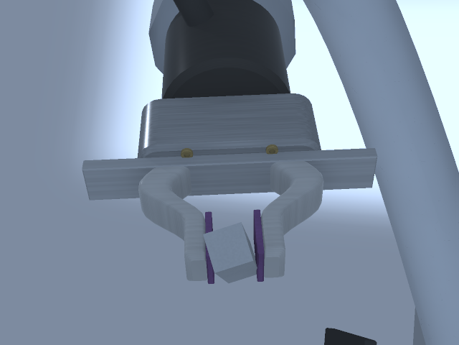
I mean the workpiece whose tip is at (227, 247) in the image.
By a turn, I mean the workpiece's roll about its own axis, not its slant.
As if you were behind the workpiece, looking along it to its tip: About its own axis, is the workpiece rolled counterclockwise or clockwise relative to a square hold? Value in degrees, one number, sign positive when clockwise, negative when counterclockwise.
14.5

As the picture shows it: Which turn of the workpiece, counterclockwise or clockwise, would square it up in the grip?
clockwise

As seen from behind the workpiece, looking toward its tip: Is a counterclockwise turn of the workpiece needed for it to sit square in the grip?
yes

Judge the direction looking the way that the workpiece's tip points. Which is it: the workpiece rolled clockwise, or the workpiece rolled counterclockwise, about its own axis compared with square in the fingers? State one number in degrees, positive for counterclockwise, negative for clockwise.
-14.5
